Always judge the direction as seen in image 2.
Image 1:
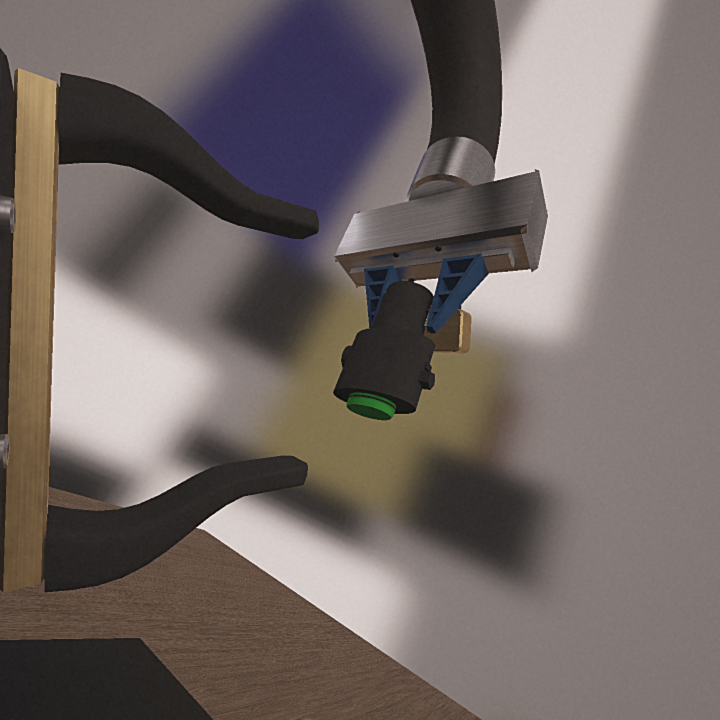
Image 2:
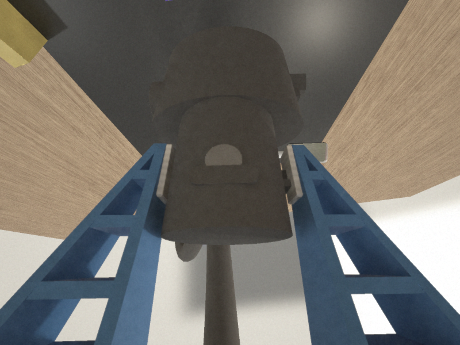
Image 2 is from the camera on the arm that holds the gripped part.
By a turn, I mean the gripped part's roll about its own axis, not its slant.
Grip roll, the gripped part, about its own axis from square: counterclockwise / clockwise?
counterclockwise
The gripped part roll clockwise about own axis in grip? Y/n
no
